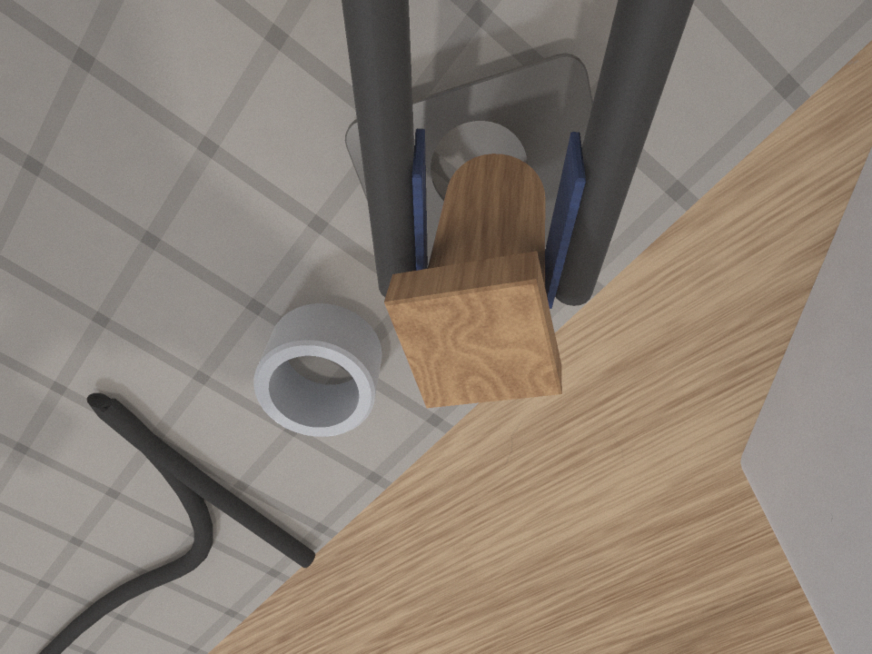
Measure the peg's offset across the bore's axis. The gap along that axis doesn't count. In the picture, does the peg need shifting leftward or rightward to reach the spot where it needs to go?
It needs shifting leftward.

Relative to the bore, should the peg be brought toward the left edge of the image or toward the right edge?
It should be brought toward the left edge.

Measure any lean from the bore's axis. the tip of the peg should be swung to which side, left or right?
left

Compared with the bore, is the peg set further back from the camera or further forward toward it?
Further back

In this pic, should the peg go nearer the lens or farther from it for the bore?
Nearer

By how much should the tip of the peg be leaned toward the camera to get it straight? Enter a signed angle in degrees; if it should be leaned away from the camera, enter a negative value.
-6°

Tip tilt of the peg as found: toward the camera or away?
As found, the tip is tilted 6° toward the camera.
